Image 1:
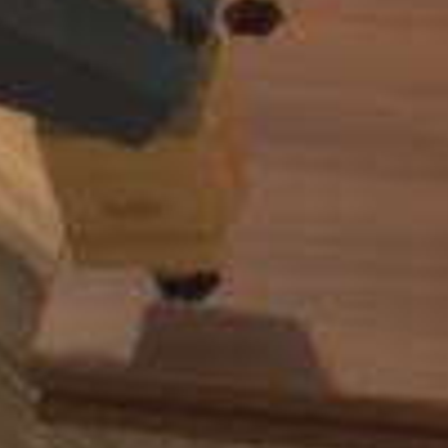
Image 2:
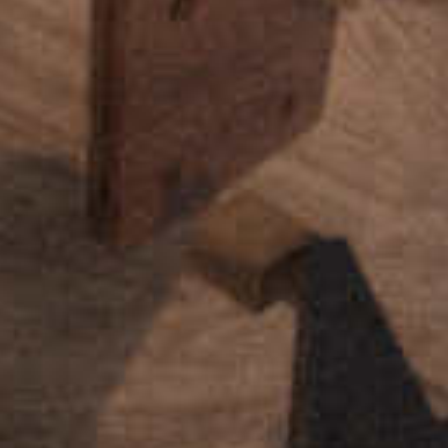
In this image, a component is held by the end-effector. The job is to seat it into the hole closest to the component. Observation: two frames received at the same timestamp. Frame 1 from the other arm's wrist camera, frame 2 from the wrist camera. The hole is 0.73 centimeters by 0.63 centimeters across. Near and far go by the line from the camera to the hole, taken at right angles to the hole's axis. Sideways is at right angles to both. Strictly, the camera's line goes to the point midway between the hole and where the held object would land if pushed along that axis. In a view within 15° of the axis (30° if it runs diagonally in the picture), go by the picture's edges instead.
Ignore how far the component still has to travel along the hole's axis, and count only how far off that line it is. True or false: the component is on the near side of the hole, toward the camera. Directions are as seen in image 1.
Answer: True

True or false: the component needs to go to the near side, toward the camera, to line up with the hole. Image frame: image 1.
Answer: False

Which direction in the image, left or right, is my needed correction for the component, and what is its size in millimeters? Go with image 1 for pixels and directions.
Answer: Right, 1.1 mm

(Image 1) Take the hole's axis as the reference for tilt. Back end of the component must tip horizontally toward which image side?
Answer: Right
